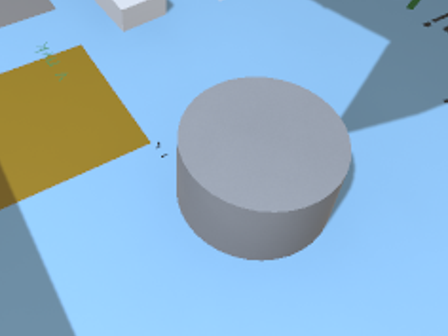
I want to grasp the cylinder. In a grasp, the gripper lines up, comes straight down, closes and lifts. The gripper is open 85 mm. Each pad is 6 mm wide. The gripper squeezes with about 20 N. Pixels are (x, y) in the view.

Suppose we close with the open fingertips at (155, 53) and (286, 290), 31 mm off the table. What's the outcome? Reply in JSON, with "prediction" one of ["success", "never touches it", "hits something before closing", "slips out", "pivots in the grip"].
{"prediction": "never touches it"}
